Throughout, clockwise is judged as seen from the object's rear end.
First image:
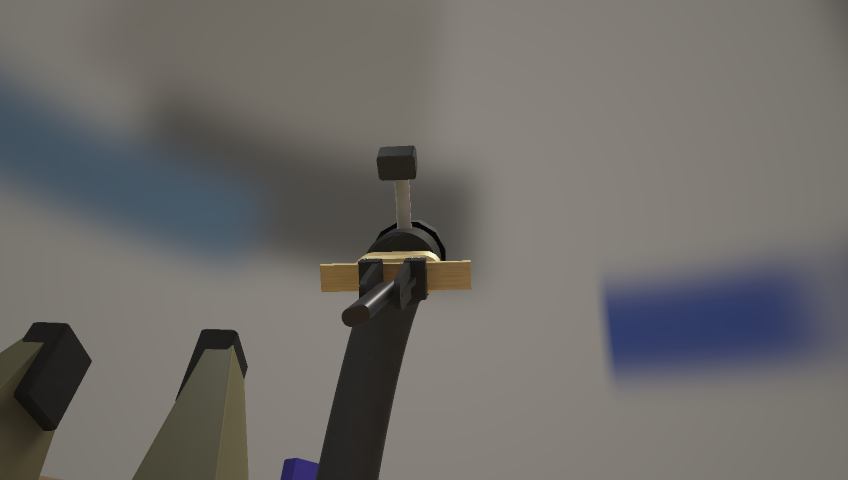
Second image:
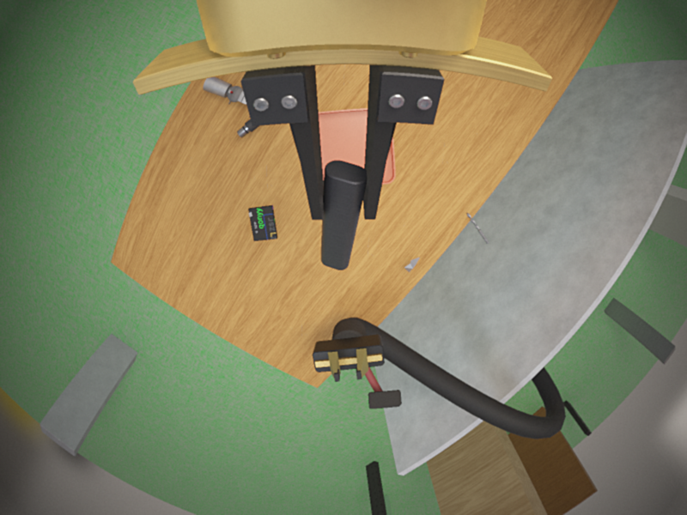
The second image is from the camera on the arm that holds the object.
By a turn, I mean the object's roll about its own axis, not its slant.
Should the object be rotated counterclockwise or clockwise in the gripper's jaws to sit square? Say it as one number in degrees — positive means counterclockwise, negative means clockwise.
19
